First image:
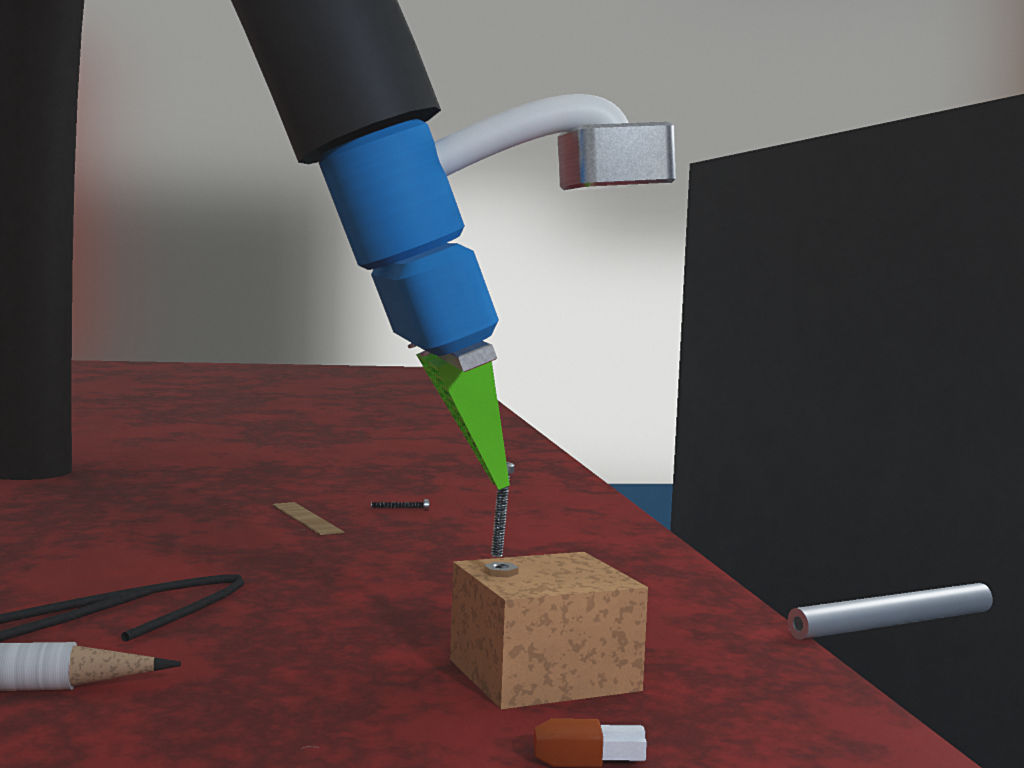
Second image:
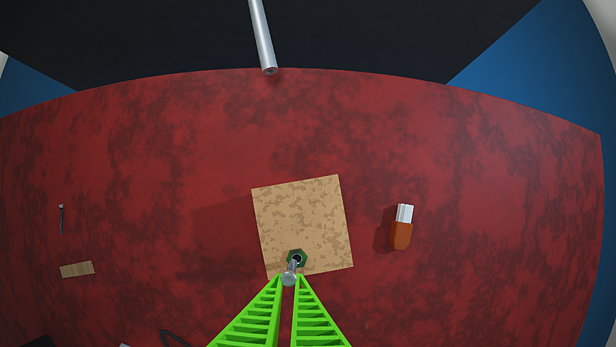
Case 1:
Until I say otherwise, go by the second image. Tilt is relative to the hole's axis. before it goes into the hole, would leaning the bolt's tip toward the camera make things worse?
no
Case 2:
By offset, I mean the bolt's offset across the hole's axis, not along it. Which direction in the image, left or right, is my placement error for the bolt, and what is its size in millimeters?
Left, 2 mm
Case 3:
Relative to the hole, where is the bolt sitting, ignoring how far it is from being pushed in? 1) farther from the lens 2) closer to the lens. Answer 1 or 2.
1
